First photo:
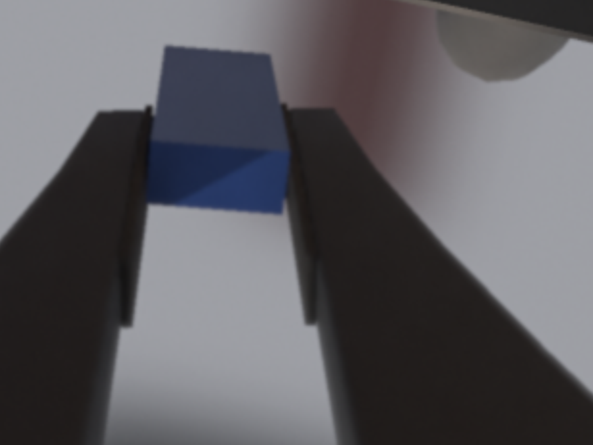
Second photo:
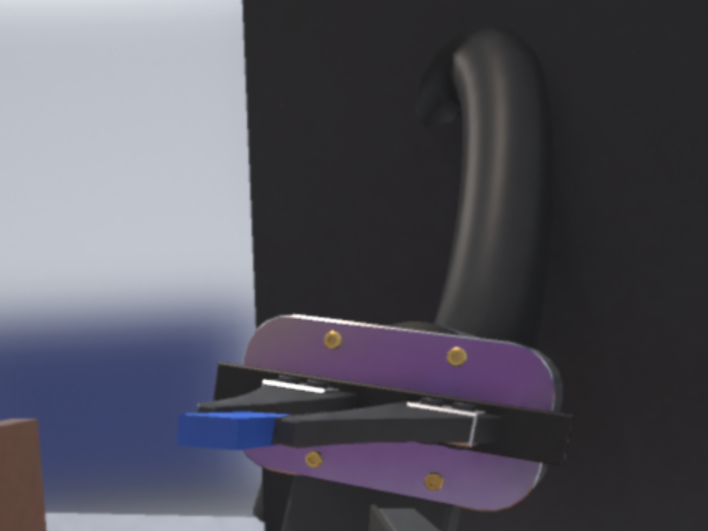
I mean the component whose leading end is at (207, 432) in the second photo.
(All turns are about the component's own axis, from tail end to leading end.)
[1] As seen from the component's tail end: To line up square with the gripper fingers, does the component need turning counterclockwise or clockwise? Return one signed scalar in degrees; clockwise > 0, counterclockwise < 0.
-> -6

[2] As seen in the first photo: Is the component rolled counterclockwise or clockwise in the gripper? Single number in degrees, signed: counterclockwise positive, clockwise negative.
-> -6

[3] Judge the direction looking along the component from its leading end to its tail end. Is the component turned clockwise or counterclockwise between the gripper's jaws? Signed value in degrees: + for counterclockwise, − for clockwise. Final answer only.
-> 6
